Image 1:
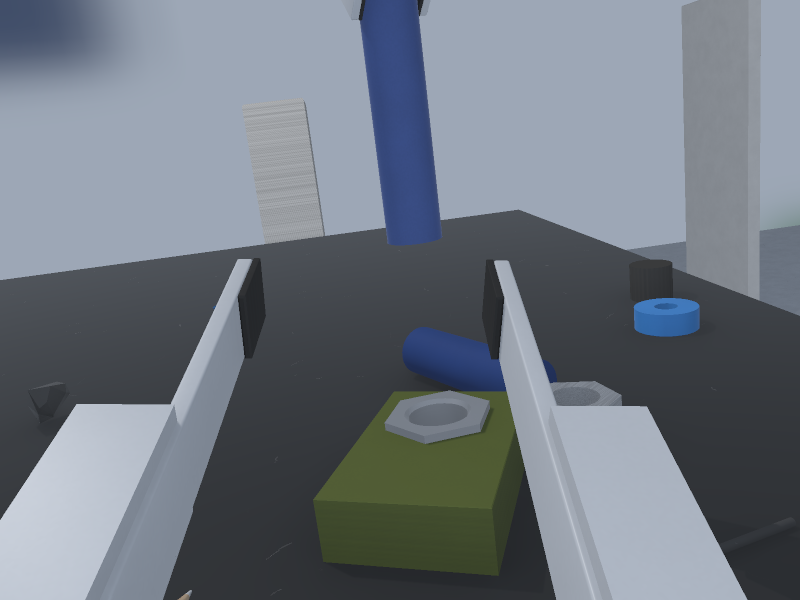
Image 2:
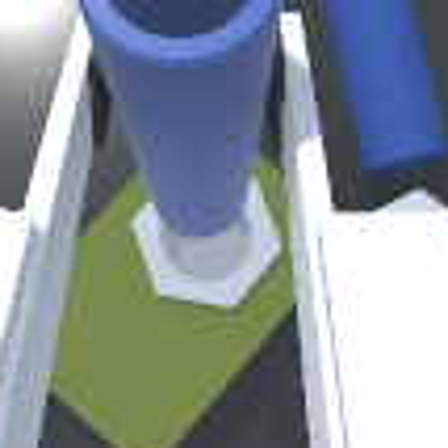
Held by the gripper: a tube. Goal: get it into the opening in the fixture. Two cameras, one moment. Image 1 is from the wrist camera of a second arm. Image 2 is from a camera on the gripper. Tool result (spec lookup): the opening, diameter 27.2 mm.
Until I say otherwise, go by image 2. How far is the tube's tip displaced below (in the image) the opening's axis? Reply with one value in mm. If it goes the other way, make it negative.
-0.5
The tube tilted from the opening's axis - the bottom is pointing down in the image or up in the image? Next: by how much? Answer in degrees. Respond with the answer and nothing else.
0°
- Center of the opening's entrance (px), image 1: (437, 411)
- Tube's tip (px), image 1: (414, 239)
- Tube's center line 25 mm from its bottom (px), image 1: (408, 181)
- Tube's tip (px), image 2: (199, 190)
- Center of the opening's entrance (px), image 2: (206, 235)
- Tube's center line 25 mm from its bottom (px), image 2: (197, 170)
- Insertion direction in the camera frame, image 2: [-0.01, 0.30, 0.95]
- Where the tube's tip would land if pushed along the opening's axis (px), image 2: (203, 233)
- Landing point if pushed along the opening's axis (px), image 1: (434, 411)
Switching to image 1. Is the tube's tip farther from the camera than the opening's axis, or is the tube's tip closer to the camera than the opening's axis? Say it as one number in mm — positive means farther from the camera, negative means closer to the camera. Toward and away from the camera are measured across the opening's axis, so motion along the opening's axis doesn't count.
0.0
